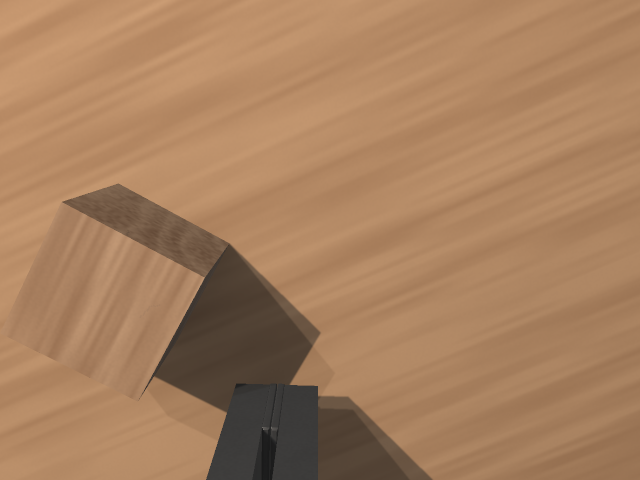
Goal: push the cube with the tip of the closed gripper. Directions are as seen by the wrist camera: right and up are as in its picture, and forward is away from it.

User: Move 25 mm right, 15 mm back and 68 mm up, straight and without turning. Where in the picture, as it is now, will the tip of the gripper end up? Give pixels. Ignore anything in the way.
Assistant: (364, 176)

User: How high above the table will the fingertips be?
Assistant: 12 mm

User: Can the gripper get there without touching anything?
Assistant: Yes
